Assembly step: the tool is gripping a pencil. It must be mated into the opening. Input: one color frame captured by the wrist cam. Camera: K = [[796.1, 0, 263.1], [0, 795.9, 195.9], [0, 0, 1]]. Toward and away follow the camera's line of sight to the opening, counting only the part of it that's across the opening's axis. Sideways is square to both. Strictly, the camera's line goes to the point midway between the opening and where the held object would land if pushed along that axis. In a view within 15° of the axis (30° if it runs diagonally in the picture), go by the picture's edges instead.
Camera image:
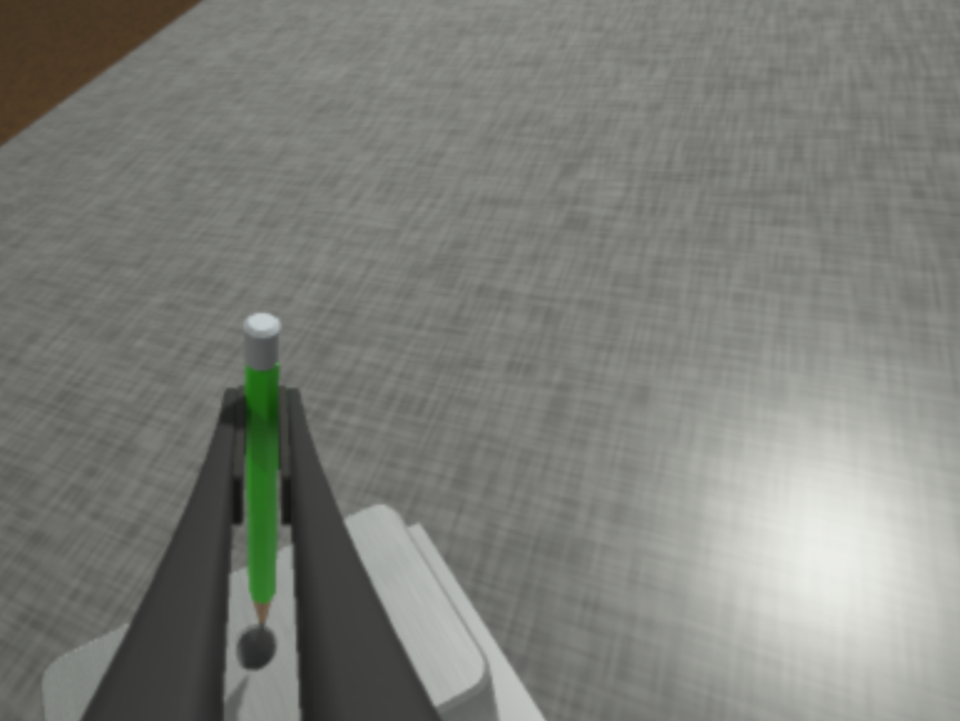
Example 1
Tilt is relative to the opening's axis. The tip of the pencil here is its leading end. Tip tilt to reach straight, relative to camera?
6° toward the camera.
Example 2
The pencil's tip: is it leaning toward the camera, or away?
away
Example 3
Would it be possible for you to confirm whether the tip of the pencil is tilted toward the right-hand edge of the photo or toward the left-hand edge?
It is tilted toward the left-hand edge.
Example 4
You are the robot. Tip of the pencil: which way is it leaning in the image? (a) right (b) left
b
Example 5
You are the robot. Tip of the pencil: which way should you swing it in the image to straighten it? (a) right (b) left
a
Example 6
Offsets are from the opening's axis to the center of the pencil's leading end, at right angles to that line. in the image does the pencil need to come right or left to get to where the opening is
left
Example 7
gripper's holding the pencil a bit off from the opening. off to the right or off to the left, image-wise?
to the right
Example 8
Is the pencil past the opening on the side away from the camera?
No
